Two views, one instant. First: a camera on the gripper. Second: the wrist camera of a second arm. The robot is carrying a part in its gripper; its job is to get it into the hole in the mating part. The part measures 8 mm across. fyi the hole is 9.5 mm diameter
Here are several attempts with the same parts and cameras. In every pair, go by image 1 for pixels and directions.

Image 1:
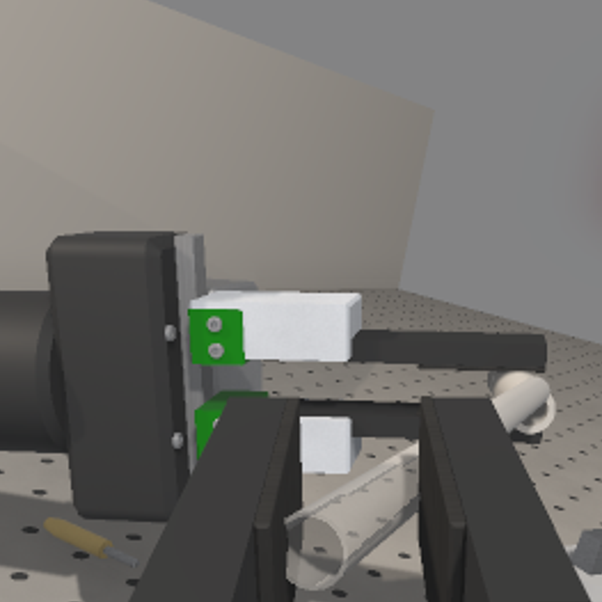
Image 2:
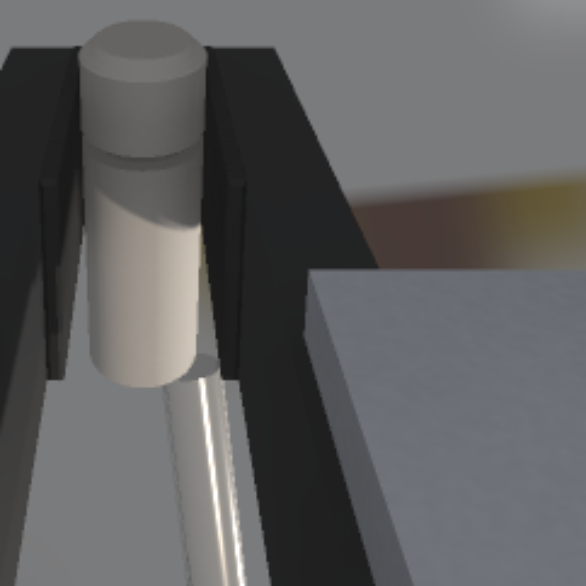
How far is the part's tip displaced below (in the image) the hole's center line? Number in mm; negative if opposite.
-6.2

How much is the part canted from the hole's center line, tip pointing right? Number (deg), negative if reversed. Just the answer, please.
18.8

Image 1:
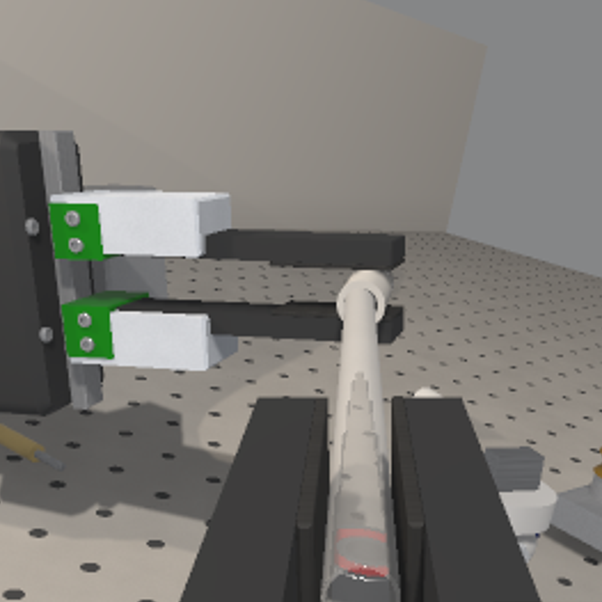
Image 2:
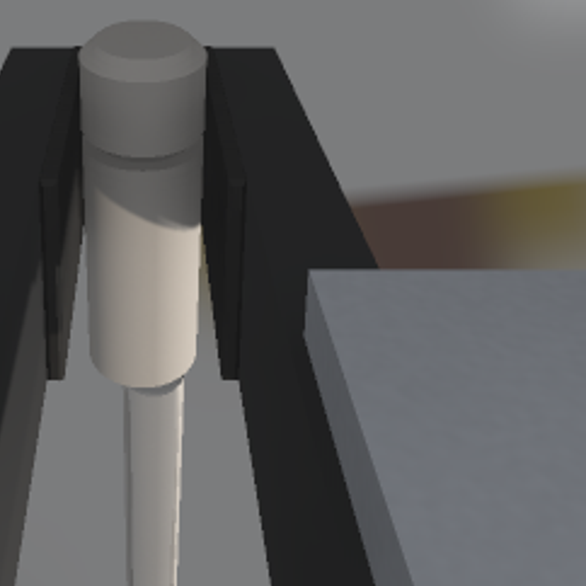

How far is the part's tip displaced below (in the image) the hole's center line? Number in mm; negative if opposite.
-1.4

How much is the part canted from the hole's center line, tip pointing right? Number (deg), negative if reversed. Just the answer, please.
-5.6
